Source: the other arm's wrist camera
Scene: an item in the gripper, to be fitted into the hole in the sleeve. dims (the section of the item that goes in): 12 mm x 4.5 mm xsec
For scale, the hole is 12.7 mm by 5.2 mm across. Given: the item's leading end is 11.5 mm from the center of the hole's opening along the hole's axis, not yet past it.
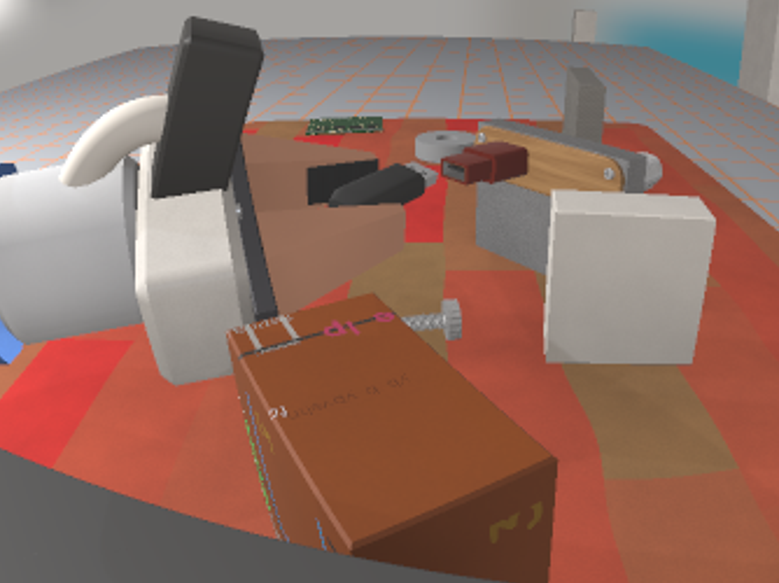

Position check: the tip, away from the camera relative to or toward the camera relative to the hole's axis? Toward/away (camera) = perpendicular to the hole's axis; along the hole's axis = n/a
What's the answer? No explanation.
Away
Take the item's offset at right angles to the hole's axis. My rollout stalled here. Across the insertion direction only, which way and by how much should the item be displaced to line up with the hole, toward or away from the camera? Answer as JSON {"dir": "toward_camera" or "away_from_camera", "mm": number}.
{"dir": "toward_camera", "mm": 3.5}
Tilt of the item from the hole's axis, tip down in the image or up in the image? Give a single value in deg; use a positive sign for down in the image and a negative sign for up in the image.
-7
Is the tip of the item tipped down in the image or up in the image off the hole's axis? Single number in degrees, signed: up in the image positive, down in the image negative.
7
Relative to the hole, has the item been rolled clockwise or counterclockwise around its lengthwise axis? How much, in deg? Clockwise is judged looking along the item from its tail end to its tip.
Unclear from this view: probably between 30 degrees clockwise and 1 degree clockwise. A closer look or another angle would help.
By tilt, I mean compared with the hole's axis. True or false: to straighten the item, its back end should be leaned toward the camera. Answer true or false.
false
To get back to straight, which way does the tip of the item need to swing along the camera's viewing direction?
Toward the camera
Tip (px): [424, 172]
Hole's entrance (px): [453, 171]
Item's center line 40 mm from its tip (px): [363, 201]
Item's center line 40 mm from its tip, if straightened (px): [335, 194]
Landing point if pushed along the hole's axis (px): [447, 166]
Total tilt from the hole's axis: 21 degrees
